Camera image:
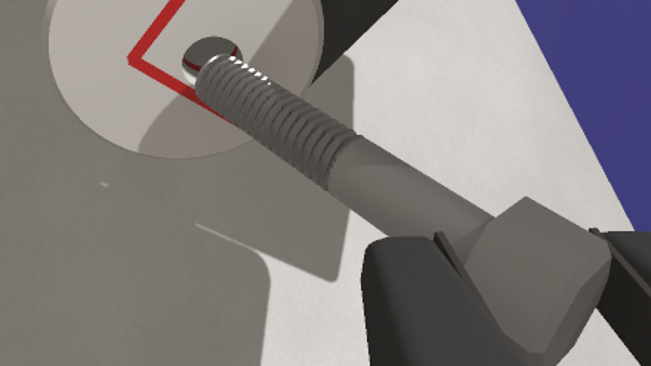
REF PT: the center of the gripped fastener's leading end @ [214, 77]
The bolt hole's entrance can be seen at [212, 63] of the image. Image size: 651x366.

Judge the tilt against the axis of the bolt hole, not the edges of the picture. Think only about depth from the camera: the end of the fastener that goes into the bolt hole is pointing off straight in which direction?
Toward the camera
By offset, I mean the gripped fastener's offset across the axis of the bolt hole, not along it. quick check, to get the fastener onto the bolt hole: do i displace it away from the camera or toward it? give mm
toward the camera, 0.7 mm
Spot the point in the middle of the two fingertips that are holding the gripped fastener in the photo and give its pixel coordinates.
[508, 254]
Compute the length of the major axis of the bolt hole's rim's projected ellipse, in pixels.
62 px
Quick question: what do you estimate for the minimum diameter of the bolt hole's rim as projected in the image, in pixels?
53 px
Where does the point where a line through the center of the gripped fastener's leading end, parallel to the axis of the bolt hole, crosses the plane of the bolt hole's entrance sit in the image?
[212, 69]
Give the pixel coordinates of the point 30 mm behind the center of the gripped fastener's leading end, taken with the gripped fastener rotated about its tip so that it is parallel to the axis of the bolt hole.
[270, 321]
